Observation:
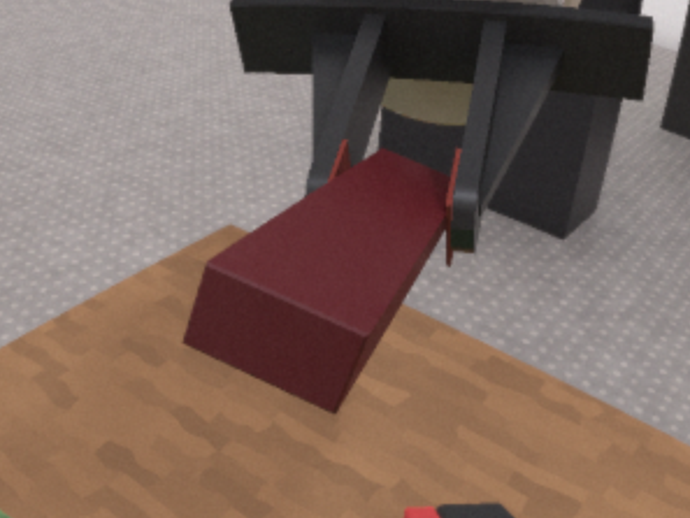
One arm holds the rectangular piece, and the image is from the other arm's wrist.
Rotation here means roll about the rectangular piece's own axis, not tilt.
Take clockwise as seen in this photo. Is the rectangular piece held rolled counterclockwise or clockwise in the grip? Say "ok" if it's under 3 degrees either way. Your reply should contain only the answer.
Clockwise

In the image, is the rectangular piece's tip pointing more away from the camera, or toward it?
Toward

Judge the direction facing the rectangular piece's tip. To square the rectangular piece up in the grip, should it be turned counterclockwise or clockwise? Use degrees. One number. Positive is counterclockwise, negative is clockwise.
18
